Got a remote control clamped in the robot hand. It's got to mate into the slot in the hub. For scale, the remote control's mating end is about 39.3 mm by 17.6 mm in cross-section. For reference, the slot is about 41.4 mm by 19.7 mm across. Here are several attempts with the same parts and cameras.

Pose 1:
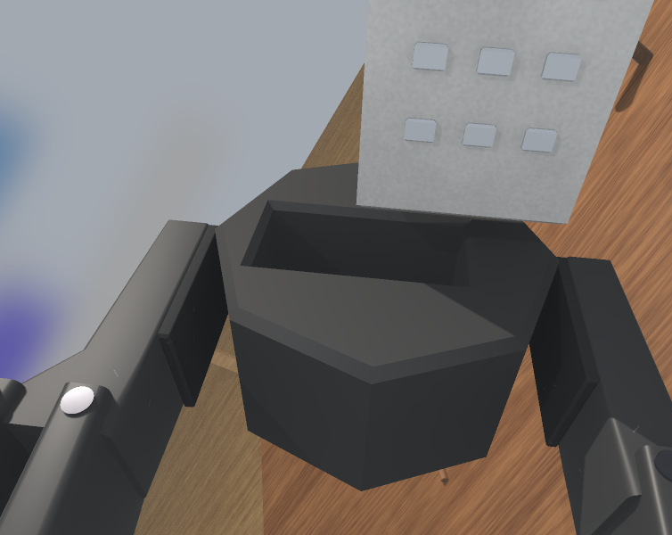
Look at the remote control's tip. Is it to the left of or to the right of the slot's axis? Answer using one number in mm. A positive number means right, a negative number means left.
+17.2
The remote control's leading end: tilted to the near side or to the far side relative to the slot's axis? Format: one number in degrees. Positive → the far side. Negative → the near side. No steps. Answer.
+1
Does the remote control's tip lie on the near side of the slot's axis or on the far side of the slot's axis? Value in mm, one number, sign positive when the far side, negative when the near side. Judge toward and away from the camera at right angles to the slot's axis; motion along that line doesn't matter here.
+8.5
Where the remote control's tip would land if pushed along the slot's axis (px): (450, 226)
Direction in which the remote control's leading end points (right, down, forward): [-0.05, 0.75, 0.65]

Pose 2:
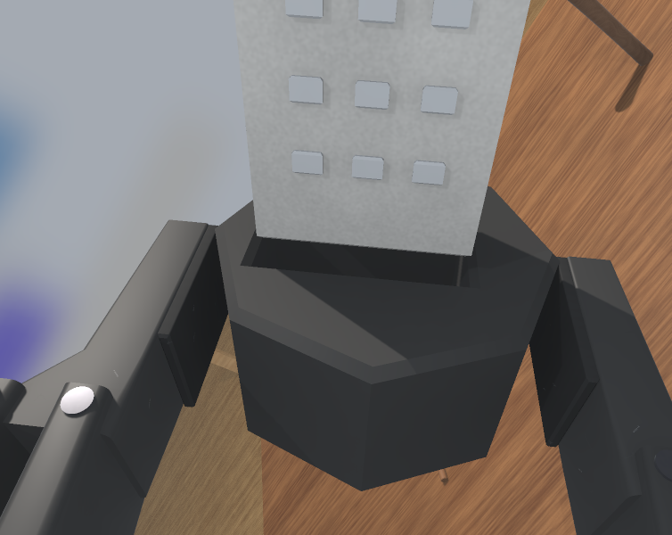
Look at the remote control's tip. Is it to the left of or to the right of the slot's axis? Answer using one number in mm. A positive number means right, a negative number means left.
+0.3
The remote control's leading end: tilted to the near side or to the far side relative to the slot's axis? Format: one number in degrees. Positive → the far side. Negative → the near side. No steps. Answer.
0
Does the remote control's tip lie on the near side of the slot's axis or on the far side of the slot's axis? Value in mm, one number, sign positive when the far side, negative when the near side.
+0.3
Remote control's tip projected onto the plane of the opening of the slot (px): (365, 239)
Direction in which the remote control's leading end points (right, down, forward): [-0.04, 0.77, 0.64]

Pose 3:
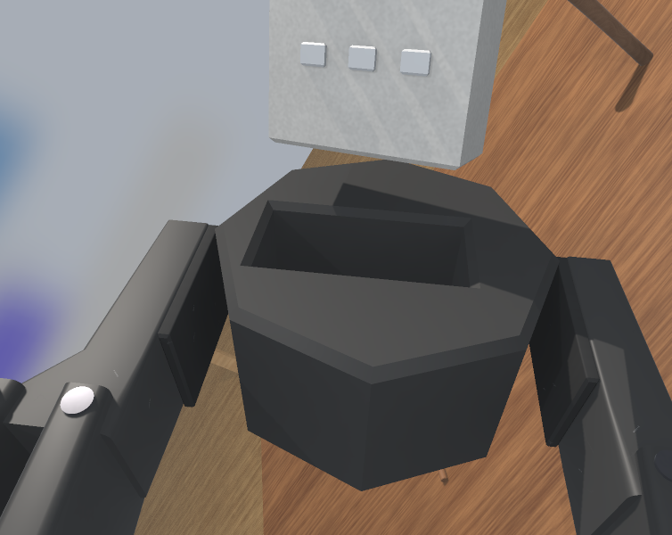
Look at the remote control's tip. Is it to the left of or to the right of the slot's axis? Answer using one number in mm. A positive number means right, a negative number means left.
+1.0
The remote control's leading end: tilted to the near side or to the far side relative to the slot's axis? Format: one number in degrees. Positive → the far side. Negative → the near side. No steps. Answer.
-18
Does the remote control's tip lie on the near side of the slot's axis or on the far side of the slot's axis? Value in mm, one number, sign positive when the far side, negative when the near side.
+12.1
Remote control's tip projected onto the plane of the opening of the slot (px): (371, 207)
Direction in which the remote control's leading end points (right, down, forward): [-0.07, 0.92, 0.38]

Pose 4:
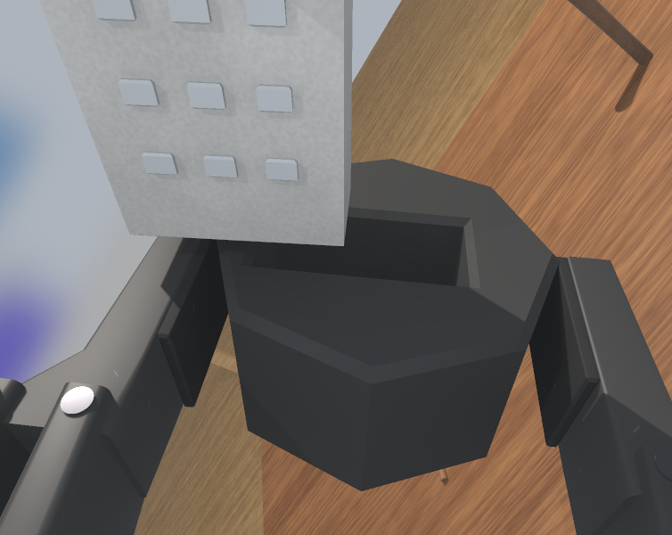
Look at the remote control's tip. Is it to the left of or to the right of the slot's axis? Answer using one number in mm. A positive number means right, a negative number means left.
-22.9
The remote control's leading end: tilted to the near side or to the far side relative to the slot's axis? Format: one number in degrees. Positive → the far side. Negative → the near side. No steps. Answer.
+5
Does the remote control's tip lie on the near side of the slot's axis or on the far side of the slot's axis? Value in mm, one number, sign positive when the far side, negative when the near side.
+2.9
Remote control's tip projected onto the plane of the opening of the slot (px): (249, 233)
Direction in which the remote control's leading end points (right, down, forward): [-0.02, 0.70, 0.71]

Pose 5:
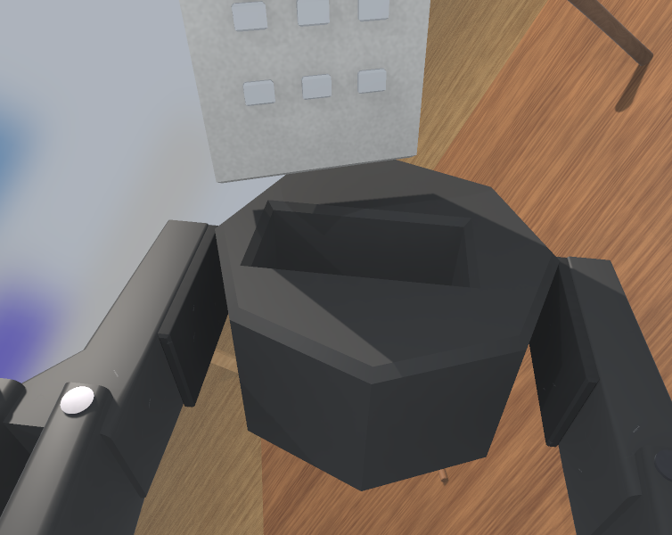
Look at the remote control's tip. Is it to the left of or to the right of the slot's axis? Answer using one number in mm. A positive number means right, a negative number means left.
-11.0
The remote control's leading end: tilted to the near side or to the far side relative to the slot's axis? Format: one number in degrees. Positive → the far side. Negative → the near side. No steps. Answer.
+2
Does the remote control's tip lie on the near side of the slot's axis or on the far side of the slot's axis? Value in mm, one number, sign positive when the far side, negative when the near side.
+14.1
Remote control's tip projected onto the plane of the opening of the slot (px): (312, 200)
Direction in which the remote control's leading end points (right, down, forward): [0.00, 0.75, 0.66]

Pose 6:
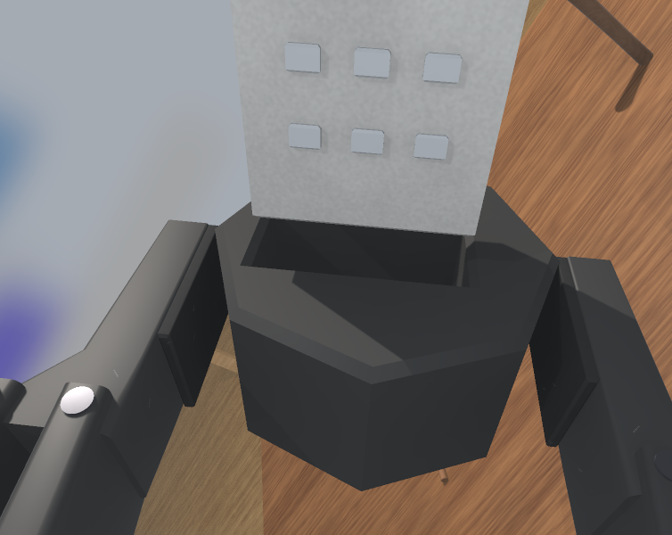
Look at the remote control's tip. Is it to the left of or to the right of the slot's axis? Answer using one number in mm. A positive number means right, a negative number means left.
0.0
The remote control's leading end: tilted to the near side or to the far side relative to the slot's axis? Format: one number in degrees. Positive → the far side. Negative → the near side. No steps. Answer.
0
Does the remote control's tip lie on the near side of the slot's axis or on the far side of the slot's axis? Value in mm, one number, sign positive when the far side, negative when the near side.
0.0
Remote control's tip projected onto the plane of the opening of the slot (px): (364, 240)
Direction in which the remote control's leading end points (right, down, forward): [-0.04, 0.77, 0.64]

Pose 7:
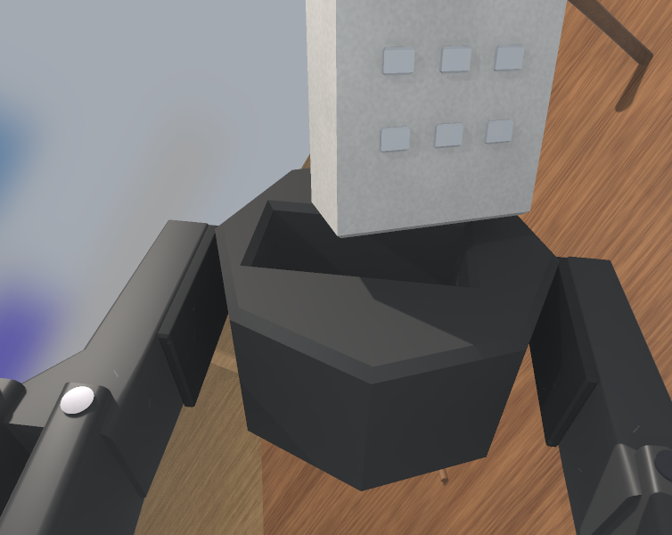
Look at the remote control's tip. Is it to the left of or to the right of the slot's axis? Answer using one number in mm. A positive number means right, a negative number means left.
+10.3
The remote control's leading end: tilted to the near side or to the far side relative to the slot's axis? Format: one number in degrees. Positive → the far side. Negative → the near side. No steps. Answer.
-12
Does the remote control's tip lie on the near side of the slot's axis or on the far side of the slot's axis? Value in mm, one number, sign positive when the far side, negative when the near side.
+4.1
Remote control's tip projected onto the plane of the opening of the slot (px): (415, 232)
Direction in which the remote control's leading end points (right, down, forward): [-0.01, 0.89, 0.46]
